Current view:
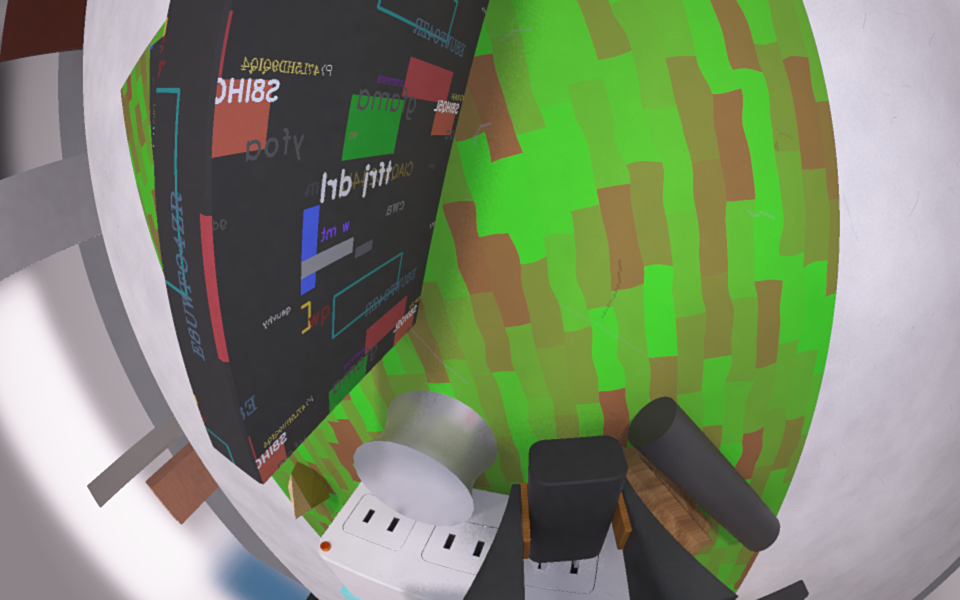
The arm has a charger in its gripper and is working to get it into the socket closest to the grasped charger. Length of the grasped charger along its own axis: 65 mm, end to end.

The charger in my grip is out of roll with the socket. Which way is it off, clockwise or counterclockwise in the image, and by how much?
Counterclockwise, by 14.8°.
